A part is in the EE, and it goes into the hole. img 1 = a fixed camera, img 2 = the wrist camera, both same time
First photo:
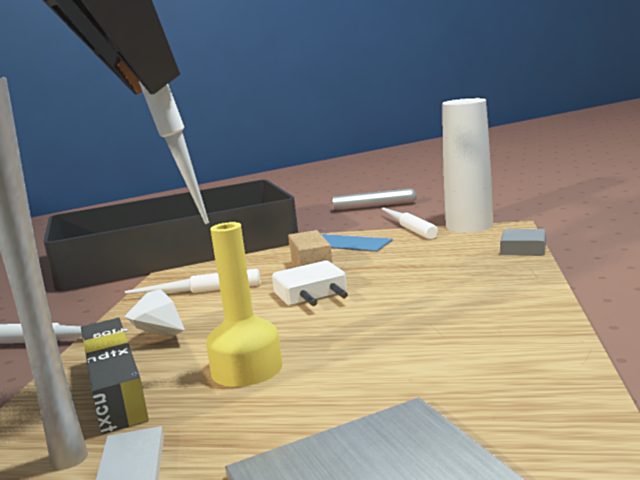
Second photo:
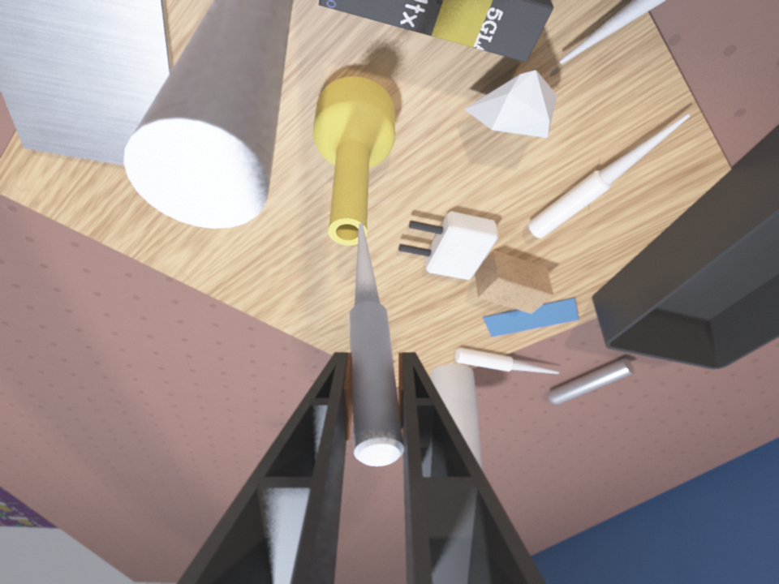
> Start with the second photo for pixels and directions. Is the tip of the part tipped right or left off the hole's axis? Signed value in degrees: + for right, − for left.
-4

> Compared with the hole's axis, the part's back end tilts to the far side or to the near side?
Near side

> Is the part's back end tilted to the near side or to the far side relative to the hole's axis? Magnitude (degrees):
11 deg to the near side

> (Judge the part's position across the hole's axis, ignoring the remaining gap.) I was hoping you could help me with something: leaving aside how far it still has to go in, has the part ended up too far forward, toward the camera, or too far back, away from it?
forward

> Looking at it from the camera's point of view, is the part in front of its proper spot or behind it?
front

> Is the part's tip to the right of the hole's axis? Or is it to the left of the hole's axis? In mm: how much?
4.5 mm right

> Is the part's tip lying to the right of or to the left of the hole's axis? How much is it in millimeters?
4.5 mm right
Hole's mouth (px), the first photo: (225, 226)
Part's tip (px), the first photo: (207, 223)
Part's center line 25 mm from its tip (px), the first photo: (187, 171)
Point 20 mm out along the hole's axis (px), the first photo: (219, 184)
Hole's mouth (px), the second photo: (347, 232)
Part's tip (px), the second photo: (360, 224)
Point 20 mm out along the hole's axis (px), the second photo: (344, 276)
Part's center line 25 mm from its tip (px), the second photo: (364, 271)
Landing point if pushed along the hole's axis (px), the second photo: (361, 219)
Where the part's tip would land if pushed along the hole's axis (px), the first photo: (207, 228)

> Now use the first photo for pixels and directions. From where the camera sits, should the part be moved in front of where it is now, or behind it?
in front

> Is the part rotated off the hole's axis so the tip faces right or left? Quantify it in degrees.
11 deg right
